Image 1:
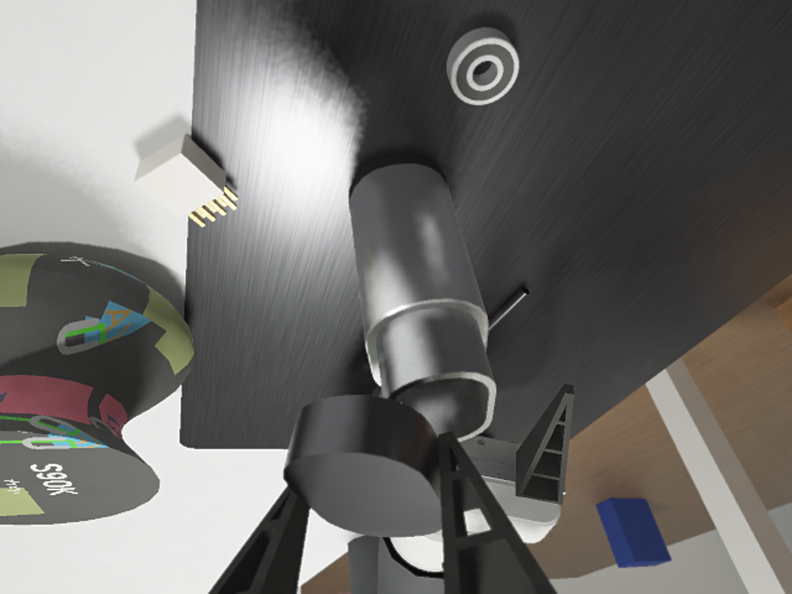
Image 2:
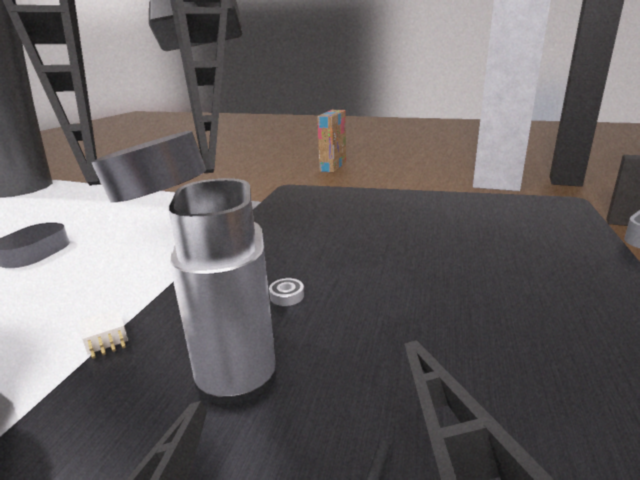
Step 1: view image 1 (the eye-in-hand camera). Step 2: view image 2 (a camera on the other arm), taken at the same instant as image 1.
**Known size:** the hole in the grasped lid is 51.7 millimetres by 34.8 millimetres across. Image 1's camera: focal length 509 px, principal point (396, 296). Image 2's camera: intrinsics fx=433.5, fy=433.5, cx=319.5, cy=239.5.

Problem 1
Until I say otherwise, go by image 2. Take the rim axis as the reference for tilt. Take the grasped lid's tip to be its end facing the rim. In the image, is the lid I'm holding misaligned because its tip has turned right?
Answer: Yes

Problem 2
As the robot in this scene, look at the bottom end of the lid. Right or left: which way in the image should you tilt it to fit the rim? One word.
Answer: left

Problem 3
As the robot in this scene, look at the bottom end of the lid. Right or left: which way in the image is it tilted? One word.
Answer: right

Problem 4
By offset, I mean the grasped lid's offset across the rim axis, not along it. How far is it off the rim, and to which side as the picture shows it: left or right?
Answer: 20 mm to the left

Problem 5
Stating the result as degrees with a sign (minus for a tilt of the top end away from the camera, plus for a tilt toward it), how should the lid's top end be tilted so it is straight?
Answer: +8°

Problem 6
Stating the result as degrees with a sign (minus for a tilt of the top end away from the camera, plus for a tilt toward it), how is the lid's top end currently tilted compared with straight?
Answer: -8°

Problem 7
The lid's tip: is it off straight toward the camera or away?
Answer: Toward, by 8°.
